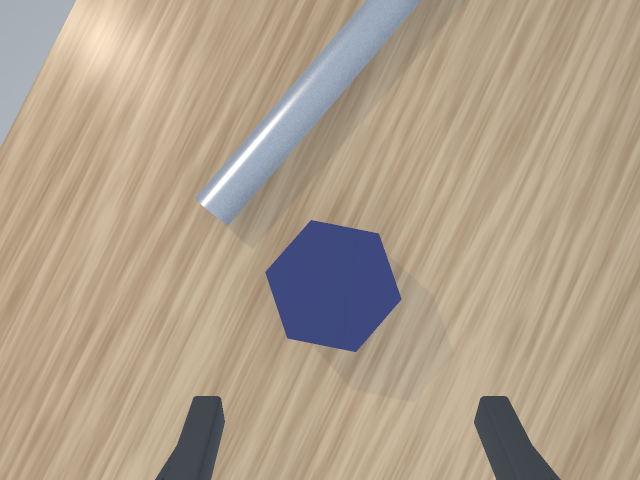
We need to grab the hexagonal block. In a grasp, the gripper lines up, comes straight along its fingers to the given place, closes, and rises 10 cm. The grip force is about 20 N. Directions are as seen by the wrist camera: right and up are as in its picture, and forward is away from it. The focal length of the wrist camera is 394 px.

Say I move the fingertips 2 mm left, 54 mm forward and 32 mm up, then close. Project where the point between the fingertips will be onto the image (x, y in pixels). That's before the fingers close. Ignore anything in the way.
(337, 291)

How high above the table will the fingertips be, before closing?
18 mm

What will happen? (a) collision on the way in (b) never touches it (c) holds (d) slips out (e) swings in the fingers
c

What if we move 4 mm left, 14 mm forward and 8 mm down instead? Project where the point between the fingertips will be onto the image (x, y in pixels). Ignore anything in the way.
(336, 413)

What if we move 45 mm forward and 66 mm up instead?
(342, 218)

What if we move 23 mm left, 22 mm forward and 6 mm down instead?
(287, 402)

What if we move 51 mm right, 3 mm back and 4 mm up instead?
(507, 400)

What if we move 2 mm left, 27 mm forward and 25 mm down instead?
(339, 442)

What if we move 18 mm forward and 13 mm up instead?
(346, 353)

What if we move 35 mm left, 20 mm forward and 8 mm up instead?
(254, 364)
